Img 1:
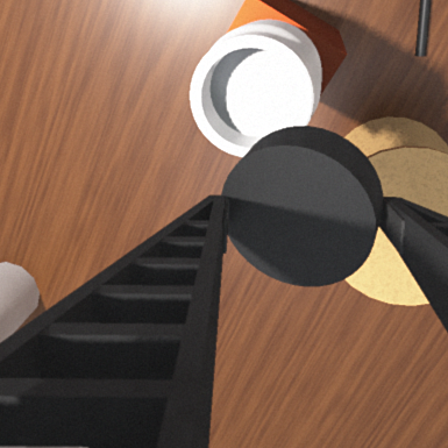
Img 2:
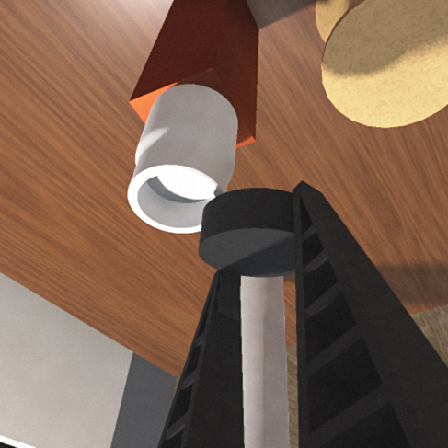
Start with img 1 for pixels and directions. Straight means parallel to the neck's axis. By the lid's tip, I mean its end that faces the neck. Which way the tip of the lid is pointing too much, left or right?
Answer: It points too much to the right.

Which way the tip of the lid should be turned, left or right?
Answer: It should be turned to the left.

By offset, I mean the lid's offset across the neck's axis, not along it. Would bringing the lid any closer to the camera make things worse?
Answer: No

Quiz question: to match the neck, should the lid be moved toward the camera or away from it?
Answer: Toward it

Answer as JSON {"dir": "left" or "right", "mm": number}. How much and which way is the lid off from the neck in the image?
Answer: {"dir": "right", "mm": 24.0}

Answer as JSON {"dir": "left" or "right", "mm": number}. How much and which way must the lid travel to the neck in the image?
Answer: {"dir": "left", "mm": 24.0}

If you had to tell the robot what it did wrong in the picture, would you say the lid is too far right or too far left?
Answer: I'd say it's too far right.

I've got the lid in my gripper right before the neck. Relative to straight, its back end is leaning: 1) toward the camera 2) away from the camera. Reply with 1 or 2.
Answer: 2
